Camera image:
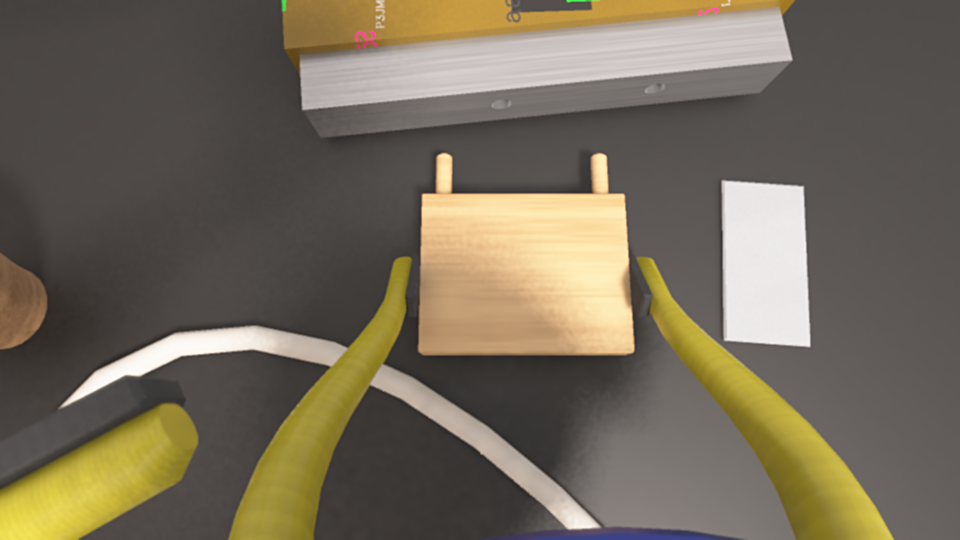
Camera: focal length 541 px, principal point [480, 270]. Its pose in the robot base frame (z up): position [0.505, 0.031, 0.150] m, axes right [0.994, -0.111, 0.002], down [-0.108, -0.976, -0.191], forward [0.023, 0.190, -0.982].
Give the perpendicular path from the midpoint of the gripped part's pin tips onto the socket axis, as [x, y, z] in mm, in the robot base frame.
[17.4, 0.0, 4.3]
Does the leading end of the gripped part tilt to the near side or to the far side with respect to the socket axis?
far side
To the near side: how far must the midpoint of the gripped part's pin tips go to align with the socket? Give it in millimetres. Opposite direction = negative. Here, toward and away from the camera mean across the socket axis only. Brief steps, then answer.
Leading end at [521, 155], socket at [578, 96]
Gap along the axis ≈ 13.8 mm
Pushed straight in, it lands at [515, 110]
Its miss has a component of 1.5 px to the far side
Scale that way ≈ 1.68 px/mm
Offset = 1.5 / 1.68 = 0.9 mm
Answer: 0.9
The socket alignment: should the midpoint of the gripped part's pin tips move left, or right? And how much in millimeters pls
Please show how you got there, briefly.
Leading end at [521, 155], socket at [578, 96]
Gap along the axis ≈ 13.8 mm
Pushed straight in, it lands at [515, 110]
Its miss has a component of 64.8 px left
Scale that way ≈ 3.62 px/mm
Offset = 64.8 / 3.62 = 17.9 mm
Answer: right, 17.9 mm
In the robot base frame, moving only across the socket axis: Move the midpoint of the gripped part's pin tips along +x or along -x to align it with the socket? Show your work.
Move right ≈ 17.9 mm, along [0.98, 0.00, 0.19]
Move to the far side ≈ -0.9 mm, along [0.19, 0.00, -0.98]
x: 17.9 × 0.98 + -0.9 × 0.19 = 17.4 mm
Answer: +x
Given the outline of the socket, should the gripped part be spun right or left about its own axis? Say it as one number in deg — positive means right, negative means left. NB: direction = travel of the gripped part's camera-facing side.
0
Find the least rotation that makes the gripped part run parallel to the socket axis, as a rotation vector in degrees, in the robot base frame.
[2, 0, 6]
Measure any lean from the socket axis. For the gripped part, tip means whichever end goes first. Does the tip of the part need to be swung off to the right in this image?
No.
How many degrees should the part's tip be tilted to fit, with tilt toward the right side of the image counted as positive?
-6°
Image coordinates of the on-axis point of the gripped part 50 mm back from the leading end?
[524, 335]
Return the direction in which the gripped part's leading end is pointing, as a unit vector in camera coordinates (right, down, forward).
[0.00, -0.97, 0.23]
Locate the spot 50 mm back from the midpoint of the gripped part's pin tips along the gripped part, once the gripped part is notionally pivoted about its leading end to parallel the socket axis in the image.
[545, 334]
